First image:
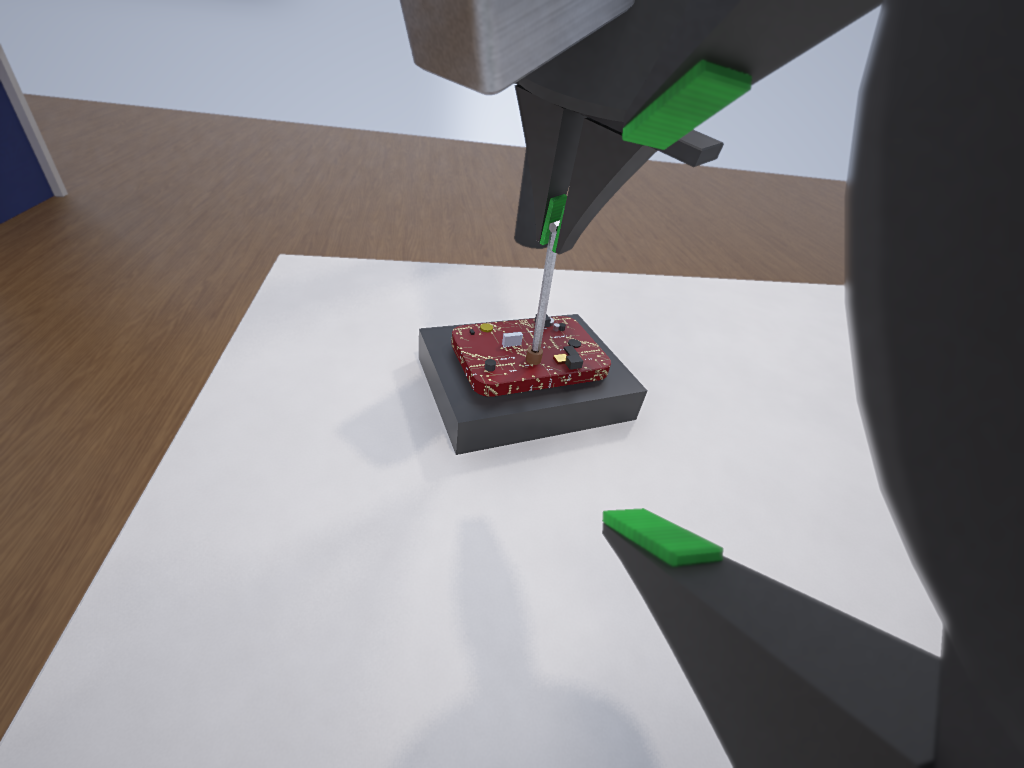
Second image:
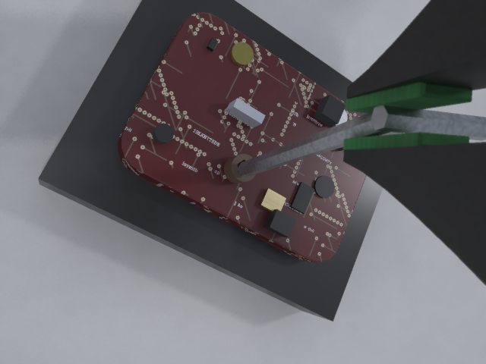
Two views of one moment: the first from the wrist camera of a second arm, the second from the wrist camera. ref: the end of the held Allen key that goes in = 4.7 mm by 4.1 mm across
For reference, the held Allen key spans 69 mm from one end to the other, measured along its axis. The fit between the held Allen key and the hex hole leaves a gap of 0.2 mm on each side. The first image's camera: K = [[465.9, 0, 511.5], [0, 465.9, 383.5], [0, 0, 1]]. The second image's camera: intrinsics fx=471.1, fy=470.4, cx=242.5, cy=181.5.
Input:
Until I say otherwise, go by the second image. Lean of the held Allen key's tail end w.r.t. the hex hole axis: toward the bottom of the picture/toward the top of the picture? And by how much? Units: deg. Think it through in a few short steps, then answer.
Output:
Tip at x=244, y=169
50 mm back along its center line: x=335, y=137
If it were straight, that would be at x=335, y=144
The difference has a component of 6.2 px toward the top of the picture
At about 4.74 px/mm, that's 6.2 / 4.74 = 1.3 mm
Its tail end leans asin(1.3 / 50) = 1° that way, so its tip points toward the bottom of the picture
So: up, 1°
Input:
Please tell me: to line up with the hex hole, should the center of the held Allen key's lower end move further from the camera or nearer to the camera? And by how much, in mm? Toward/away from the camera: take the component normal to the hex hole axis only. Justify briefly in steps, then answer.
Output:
The second image: tip at x=244, y=169, hex hole at x=244, y=167
The first image: tip at x=535, y=349, hex hole at x=535, y=350
Let g be the gap along the axis, d the offset away from the second image's camera, and s the offset downward in the second image
s ≈ 0.6 mm
In the second image it looks -0.3 mm out along the axis: 0.4 g + 0.92 d = -0.3
In the first image it looks 0.6 mm out along the axis: 0.83 g + 0.53 d - 0.16 s = 0.6
Solving: g = 1.4 mm, d = -1.0 mm
So: further, 1.0 mm
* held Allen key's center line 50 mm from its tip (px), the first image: x=550, y=262
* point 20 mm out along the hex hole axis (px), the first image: x=541, y=318
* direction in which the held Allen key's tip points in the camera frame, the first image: [-0.11, 0.79, 0.60]
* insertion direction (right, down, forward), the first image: [-0.12, 0.78, 0.61]
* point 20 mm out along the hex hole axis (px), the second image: x=272, y=159
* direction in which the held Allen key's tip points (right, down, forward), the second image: [-0.38, 0.11, 0.92]
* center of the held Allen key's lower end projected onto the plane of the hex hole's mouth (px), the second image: x=242, y=170
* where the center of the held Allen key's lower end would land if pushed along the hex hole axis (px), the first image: x=535, y=351
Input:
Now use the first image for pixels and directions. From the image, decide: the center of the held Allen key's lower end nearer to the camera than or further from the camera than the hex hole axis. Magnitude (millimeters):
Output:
nearer, 1.0 mm
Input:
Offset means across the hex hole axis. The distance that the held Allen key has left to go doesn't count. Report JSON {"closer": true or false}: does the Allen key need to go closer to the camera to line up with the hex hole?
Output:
{"closer": false}
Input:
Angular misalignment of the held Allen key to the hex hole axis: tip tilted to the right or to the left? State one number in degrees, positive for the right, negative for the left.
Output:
1
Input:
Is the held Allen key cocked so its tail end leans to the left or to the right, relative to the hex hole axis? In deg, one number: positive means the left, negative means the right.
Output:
1
